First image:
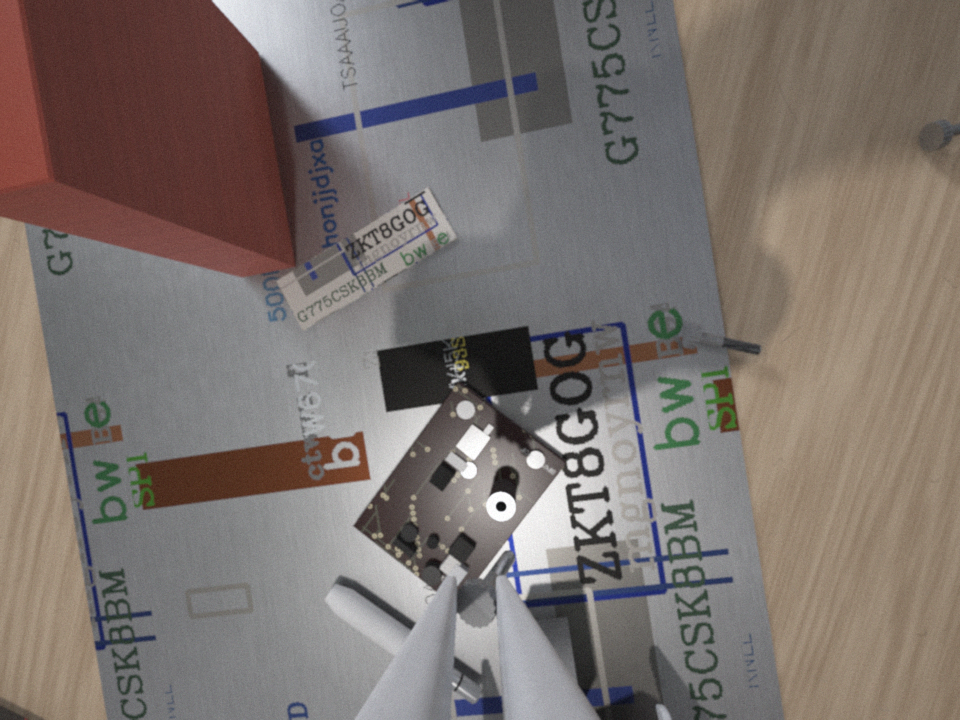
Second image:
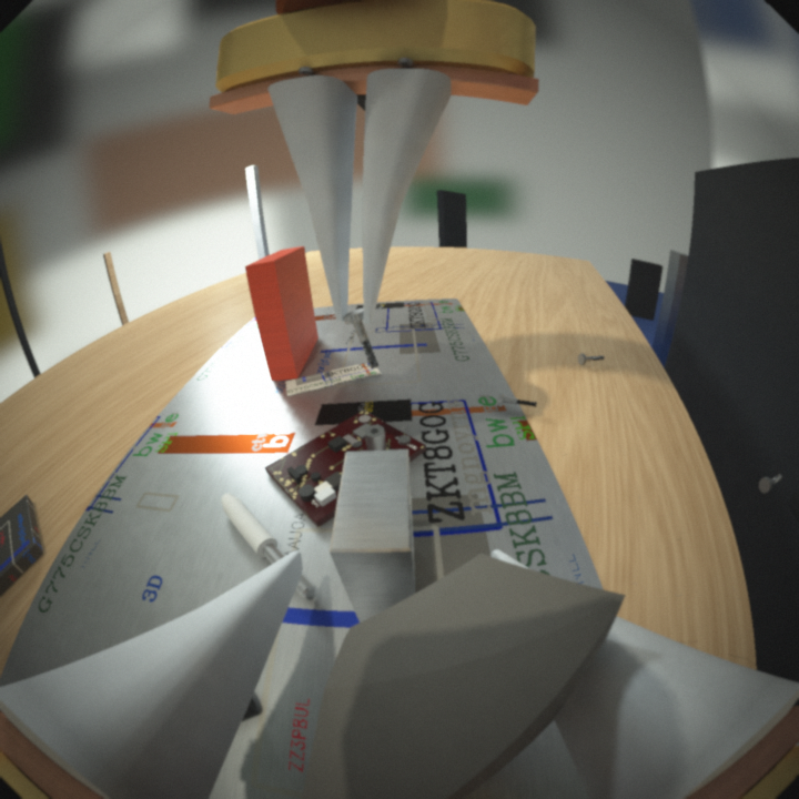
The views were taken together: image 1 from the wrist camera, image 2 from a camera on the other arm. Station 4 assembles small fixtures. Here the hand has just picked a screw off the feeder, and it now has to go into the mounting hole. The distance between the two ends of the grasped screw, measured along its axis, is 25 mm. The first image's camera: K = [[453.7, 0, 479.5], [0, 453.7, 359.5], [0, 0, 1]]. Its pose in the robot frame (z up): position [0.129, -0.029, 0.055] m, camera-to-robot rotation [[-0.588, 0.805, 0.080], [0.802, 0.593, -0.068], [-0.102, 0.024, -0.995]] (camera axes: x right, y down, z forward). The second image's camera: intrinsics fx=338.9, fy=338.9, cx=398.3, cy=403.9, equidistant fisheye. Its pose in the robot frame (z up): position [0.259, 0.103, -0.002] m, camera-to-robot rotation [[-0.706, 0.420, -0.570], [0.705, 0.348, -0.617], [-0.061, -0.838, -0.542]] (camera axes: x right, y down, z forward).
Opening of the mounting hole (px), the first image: (501, 506)

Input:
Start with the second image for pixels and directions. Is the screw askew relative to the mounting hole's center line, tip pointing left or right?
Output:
Right

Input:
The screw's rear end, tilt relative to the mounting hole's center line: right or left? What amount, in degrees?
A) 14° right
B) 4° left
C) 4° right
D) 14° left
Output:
D

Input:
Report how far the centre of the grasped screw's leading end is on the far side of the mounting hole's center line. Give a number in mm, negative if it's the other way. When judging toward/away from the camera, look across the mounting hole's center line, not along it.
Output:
-2.2

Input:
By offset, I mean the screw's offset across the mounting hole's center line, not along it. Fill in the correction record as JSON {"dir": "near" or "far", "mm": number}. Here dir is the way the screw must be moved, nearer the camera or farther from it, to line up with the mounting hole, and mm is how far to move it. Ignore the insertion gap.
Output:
{"dir": "far", "mm": 2.2}
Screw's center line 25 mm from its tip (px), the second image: (354, 313)
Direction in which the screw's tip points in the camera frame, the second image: [0.31, 0.82, 0.48]
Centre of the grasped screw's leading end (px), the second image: (374, 366)
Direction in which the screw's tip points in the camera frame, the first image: [0.35, -0.02, 0.94]
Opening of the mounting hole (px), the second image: (374, 431)
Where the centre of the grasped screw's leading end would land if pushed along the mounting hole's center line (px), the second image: (382, 432)
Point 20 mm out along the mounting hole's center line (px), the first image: (497, 529)

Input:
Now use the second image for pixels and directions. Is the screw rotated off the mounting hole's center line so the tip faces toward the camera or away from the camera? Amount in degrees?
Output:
Toward, 4°
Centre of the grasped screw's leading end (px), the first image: (509, 556)

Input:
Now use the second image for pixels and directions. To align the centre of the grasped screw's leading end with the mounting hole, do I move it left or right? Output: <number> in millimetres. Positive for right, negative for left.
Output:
-3.7

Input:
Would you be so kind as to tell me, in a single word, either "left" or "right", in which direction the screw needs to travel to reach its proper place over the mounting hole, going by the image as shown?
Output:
left
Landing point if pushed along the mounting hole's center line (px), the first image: (512, 510)
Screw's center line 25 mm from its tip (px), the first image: (475, 605)
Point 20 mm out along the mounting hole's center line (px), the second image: (369, 396)

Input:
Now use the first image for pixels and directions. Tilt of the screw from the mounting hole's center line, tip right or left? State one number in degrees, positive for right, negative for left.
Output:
+15

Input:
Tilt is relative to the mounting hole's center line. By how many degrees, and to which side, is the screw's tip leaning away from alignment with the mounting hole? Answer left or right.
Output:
15 degrees, right
